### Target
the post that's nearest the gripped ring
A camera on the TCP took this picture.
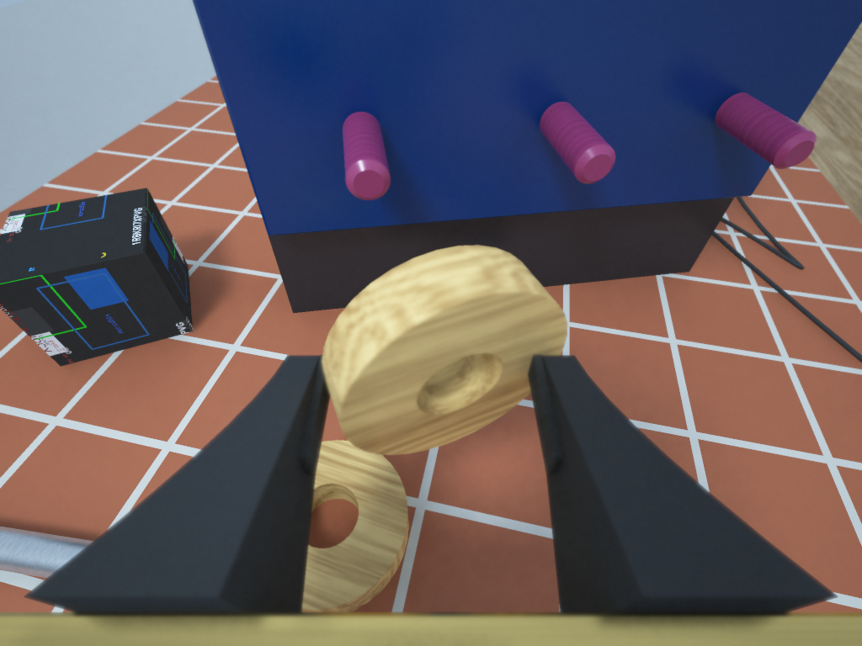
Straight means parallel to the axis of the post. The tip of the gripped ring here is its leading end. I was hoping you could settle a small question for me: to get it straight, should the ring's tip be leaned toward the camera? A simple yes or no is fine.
No

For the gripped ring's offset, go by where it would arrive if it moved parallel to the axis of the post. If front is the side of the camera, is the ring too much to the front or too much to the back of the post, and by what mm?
Too much to the back, 12 mm.

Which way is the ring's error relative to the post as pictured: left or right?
Right

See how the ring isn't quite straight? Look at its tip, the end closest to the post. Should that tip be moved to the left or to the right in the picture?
Right

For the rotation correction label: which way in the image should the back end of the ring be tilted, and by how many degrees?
Left, 14°
